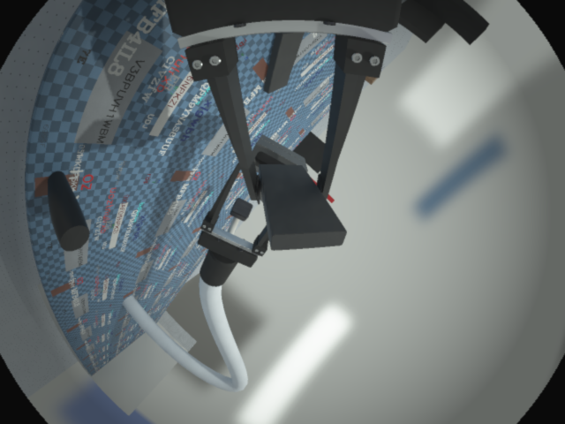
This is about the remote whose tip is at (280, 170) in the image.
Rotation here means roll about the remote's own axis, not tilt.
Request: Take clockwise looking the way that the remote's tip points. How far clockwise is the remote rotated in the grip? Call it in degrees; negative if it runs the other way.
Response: +7
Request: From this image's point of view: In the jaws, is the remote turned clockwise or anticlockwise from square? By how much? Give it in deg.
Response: Clockwise, 7°
